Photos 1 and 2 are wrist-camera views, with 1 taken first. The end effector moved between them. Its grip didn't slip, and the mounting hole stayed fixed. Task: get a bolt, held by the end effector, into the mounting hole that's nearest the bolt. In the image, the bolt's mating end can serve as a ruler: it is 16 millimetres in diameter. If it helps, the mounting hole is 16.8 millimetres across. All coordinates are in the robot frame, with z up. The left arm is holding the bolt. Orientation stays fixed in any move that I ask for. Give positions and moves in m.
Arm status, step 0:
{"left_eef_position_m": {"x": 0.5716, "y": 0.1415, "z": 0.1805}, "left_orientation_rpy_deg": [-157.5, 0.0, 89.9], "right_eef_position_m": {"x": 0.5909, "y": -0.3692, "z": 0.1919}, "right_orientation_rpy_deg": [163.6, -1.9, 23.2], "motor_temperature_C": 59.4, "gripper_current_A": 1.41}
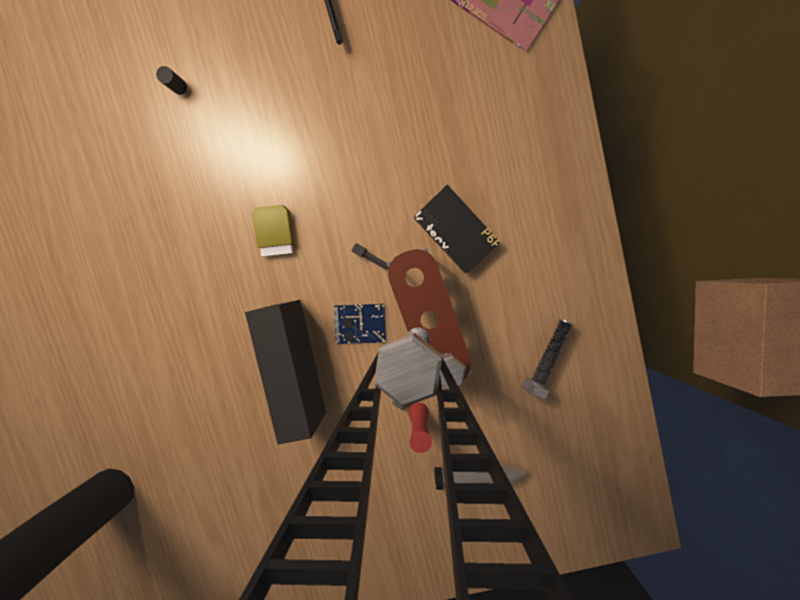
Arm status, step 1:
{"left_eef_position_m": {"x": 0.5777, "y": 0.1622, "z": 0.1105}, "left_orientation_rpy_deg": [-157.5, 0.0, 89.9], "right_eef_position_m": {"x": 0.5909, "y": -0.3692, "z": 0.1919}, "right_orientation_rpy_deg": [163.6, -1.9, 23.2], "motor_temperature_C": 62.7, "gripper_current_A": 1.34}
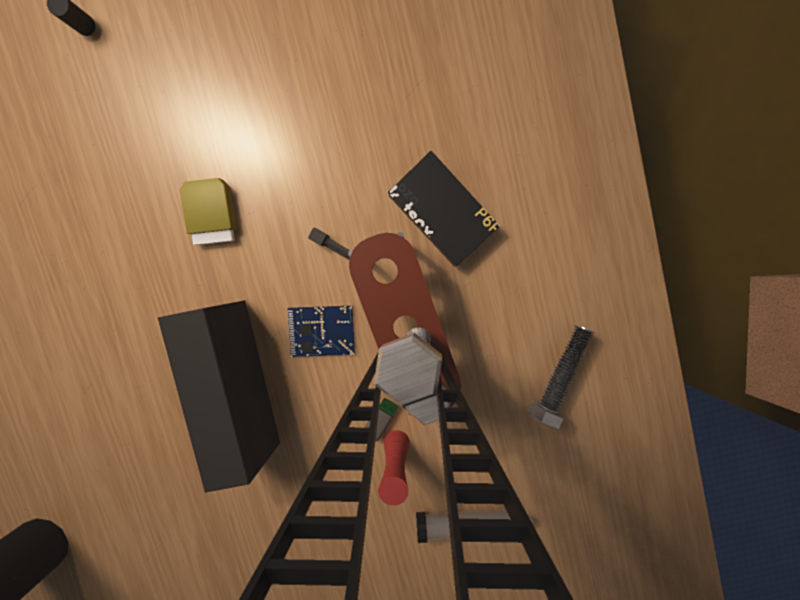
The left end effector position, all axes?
{"x": 0.5777, "y": 0.1622, "z": 0.1105}
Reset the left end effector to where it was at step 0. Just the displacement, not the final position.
{"x": -0.0061, "y": -0.0207, "z": 0.0700}
